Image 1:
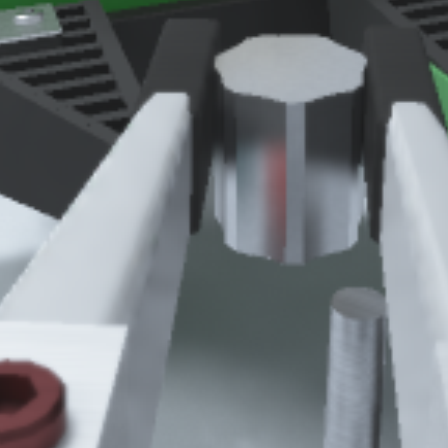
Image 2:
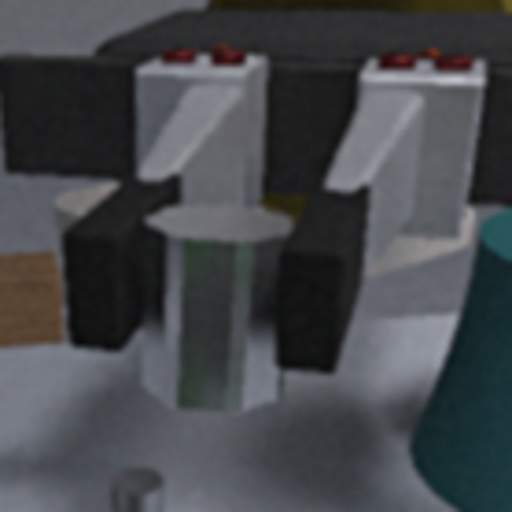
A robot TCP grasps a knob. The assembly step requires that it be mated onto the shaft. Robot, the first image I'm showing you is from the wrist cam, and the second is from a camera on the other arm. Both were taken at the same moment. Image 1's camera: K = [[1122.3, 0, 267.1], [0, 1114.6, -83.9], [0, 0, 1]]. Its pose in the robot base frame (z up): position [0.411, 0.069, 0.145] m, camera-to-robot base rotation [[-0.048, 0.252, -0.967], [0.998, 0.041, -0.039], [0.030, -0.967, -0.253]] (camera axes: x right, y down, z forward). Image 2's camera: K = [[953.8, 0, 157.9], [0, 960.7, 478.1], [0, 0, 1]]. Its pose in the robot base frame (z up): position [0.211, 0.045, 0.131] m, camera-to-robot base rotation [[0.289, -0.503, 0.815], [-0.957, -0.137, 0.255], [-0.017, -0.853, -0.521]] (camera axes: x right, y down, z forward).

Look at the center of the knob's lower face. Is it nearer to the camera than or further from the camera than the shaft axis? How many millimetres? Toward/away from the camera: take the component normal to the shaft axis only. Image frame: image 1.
3.6 mm nearer
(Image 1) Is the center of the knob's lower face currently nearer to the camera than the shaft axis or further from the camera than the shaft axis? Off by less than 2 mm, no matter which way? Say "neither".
nearer
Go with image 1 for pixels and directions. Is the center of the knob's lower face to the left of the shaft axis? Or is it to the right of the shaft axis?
left
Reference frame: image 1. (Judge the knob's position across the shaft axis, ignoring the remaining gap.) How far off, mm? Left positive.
8.0 mm
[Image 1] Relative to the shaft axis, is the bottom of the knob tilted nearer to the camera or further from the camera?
further
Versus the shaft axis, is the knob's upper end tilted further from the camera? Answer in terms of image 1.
no
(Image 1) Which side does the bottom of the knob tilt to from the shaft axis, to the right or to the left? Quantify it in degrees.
1° right
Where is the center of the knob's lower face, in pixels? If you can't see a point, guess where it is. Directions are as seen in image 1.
(289, 221)
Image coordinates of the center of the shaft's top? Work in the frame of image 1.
(359, 303)
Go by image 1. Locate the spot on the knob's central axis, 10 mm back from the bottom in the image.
(290, 137)
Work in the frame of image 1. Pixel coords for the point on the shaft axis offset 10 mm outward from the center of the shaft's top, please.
(364, 222)
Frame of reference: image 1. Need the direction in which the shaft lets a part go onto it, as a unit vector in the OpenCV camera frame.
[-0.03, 0.97, 0.25]
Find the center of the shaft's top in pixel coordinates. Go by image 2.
(136, 481)
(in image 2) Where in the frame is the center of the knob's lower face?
(211, 386)
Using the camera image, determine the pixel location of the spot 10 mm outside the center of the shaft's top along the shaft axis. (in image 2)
(134, 404)
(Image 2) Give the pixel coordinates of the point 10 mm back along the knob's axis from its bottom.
(216, 298)
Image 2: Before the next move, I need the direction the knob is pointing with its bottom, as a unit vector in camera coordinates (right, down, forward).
[-0.03, 0.88, 0.48]
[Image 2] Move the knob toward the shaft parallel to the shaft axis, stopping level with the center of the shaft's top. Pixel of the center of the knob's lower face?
(210, 475)
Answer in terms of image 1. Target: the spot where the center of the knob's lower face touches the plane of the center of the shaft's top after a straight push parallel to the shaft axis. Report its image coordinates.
(285, 317)
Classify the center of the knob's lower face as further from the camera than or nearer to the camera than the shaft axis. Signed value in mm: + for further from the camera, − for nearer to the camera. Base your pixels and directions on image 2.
1.0
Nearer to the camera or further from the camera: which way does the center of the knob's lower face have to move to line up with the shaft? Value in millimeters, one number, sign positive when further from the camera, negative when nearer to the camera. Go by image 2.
-1.0
